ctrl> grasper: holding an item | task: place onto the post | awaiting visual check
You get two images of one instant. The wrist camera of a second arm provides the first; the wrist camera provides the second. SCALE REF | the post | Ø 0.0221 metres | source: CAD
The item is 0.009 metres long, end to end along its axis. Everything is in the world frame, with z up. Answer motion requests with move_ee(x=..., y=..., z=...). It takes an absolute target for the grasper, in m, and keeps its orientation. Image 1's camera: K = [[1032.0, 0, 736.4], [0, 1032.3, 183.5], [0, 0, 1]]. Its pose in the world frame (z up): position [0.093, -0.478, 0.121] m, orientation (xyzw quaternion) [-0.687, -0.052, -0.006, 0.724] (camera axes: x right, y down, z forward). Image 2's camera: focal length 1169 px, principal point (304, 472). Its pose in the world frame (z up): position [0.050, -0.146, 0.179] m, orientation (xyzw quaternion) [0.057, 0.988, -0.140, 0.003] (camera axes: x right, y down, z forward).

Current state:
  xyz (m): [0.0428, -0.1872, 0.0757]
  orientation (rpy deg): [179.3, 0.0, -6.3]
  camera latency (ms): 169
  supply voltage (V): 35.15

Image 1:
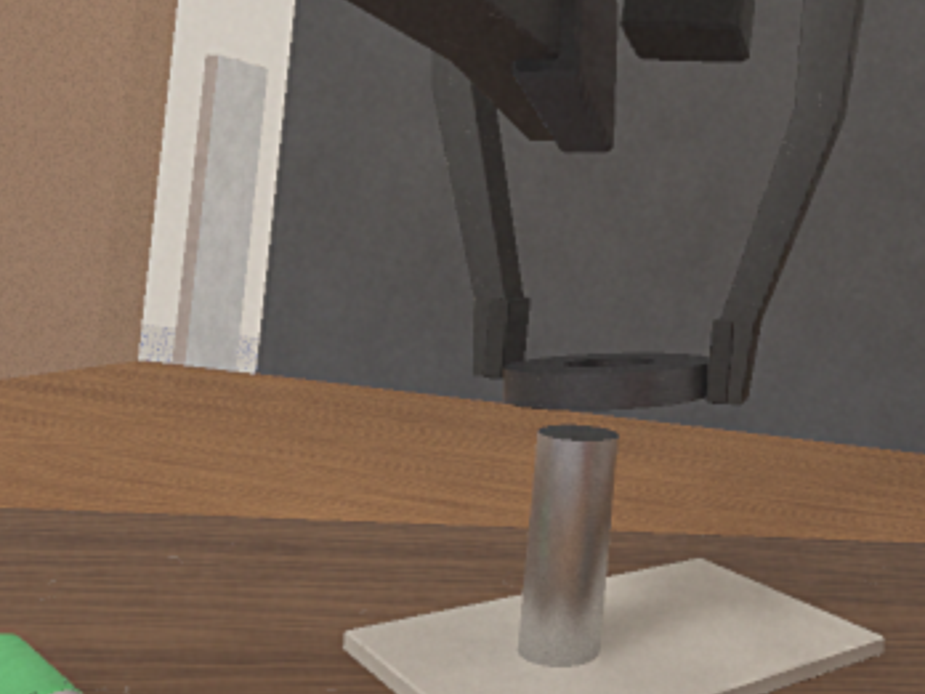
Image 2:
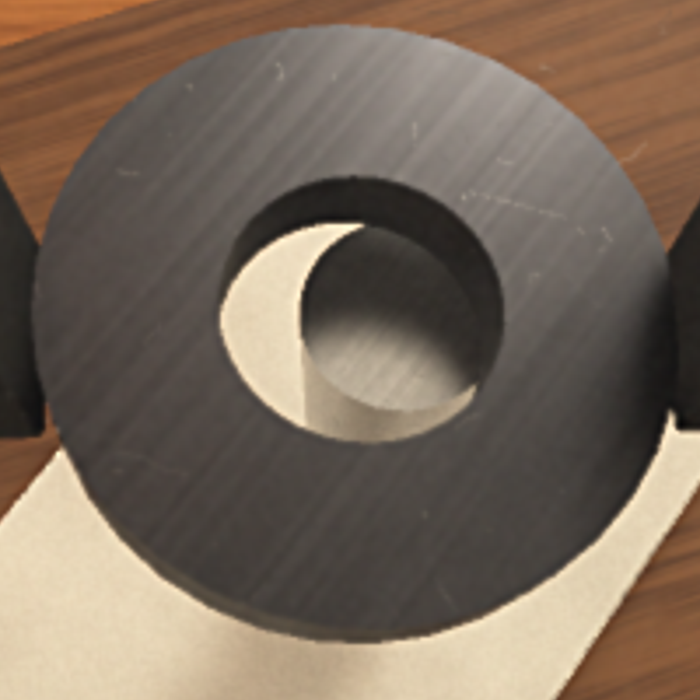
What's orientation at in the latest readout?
[179.3, 0.0, -6.3]
